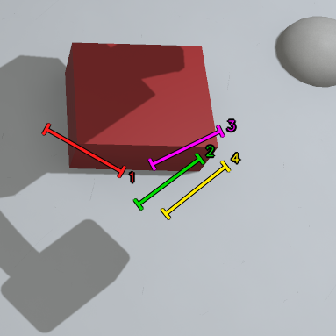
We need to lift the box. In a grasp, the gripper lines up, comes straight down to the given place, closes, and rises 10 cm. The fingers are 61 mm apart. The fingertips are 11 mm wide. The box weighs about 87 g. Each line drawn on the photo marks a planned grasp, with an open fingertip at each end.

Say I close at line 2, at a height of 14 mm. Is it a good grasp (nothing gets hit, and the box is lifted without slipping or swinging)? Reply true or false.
false
